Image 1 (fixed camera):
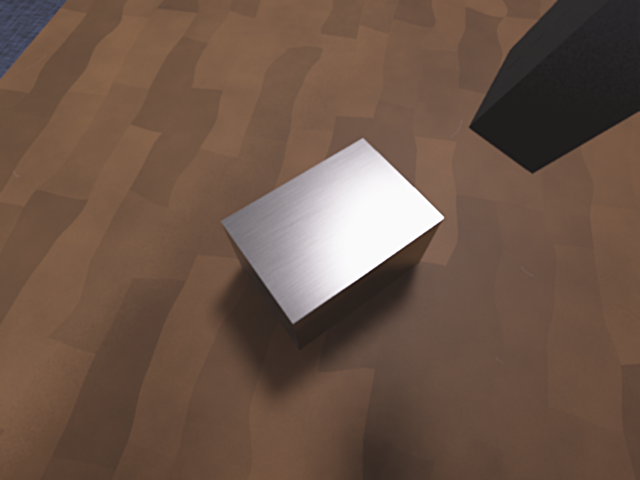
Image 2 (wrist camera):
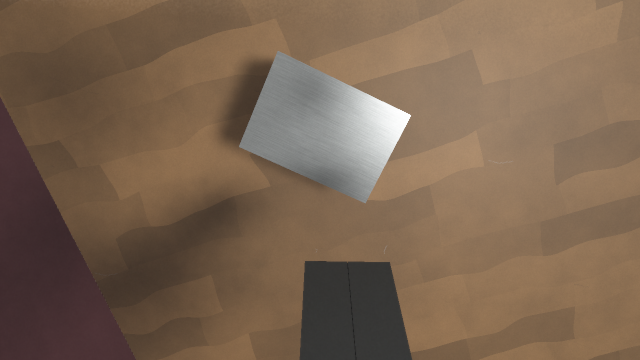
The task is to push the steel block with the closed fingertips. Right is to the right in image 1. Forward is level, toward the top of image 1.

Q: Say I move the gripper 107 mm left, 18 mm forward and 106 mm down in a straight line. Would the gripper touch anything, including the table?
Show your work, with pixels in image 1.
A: Path of the gripper's tip: (516, 111) to (192, 248)
Height above the table: 118 mm to 12 mm
After 101 mm, a finger hits the steel block at (249, 257).
Answer: Yes.
